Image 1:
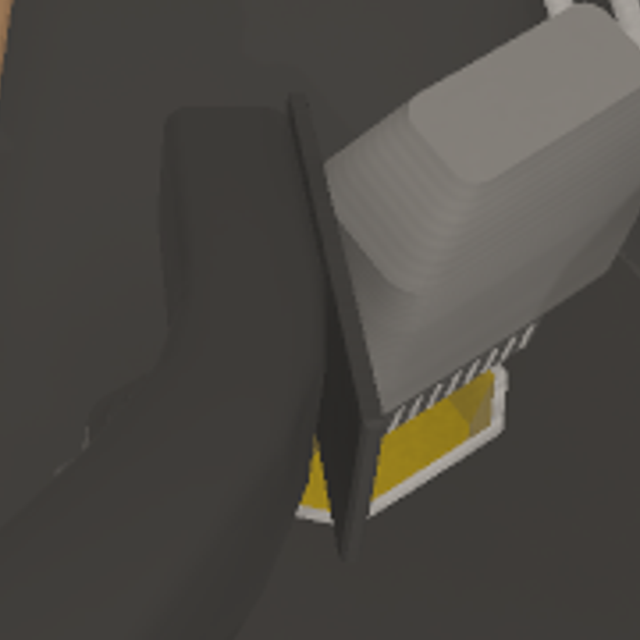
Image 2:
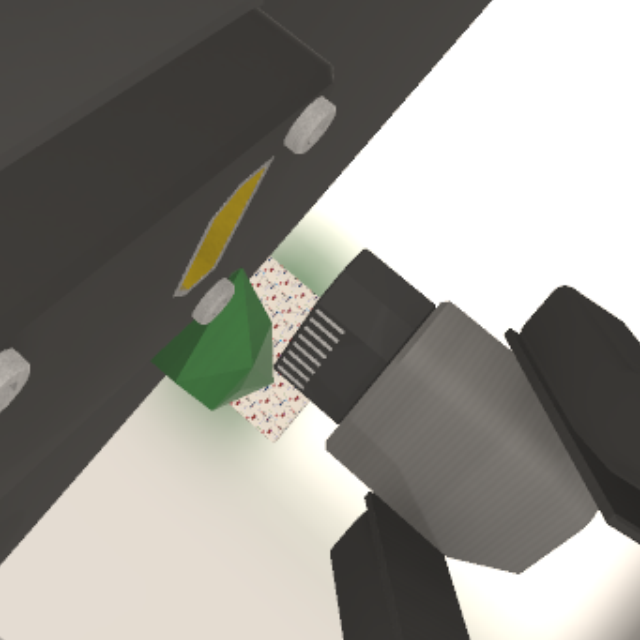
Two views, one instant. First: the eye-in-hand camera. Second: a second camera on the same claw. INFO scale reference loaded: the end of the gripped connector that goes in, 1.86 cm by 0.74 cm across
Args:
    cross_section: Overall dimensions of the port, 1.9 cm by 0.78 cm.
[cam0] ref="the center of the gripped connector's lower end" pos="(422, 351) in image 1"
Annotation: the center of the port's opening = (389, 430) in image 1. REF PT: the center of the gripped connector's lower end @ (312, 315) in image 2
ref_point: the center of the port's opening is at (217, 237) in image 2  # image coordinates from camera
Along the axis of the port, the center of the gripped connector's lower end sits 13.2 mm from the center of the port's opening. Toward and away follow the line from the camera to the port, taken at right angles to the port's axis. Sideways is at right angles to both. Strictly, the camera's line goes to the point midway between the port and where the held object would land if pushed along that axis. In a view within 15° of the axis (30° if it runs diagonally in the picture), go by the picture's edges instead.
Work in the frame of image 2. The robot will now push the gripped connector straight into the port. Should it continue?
Yes. It's lined up and straight, so guide it straight in.

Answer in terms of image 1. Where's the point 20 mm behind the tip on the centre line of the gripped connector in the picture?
(486, 203)

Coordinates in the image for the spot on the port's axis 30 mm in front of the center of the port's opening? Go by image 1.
(476, 231)

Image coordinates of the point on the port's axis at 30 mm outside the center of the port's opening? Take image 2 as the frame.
(437, 424)

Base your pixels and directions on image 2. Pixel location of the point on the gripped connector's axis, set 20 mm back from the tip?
(464, 444)

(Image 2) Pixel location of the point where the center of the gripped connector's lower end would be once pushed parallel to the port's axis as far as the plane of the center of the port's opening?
(218, 236)

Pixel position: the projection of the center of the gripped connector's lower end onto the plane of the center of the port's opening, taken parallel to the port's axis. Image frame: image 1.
(387, 429)
